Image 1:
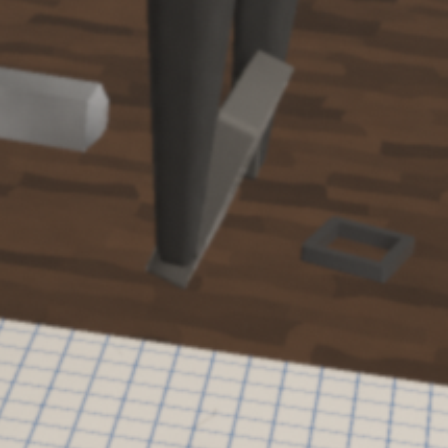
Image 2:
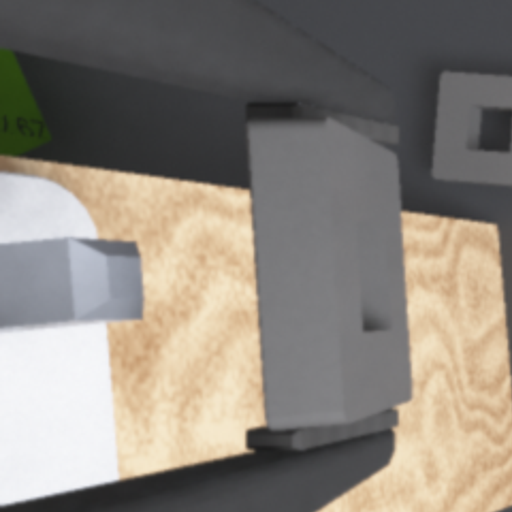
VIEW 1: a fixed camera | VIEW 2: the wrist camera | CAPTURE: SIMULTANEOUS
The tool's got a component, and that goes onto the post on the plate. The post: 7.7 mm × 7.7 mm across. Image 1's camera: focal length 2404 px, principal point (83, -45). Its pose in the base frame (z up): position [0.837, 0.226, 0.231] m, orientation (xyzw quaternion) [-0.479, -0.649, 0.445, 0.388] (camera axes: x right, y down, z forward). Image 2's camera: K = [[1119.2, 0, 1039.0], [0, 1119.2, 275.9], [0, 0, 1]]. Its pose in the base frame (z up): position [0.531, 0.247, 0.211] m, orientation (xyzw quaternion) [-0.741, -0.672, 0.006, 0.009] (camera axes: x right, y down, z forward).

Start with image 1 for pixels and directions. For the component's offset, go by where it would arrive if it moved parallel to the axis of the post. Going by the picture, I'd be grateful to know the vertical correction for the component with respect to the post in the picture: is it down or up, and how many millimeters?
Up, 3.1 mm
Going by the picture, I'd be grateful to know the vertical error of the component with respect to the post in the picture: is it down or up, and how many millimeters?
Down, 3.1 mm
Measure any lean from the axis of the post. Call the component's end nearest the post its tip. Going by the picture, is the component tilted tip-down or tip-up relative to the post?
tip-up
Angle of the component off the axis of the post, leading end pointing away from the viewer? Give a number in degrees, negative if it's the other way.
-6
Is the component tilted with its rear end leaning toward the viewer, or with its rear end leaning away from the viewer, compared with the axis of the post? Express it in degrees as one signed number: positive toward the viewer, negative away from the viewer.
-6
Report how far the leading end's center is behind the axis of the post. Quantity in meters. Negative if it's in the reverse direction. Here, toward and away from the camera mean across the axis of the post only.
-0.0003
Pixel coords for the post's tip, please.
(104, 119)
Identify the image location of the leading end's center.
(201, 157)
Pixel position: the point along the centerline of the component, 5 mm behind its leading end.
(233, 173)
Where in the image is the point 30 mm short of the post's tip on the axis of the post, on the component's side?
(309, 152)
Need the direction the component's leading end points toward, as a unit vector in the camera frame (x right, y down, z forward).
[-0.89, -0.44, 0.12]
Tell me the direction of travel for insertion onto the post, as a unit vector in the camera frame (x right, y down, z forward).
[-0.97, -0.14, 0.21]
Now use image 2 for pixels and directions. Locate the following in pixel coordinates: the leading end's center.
(303, 278)
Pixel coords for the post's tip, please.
(125, 277)
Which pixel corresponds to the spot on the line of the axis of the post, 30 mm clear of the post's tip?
(441, 246)
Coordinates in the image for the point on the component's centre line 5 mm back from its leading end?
(362, 274)
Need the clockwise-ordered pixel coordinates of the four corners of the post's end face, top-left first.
(106, 255), (141, 257), (144, 299), (109, 299)
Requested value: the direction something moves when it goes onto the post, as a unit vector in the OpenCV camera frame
[-1.00, 0.10, 0.00]
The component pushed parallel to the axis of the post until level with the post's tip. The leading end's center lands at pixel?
(150, 293)
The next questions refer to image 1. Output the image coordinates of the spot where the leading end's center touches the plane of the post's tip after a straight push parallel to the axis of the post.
(100, 140)
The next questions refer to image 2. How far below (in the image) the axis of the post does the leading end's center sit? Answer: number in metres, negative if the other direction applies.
0.0017
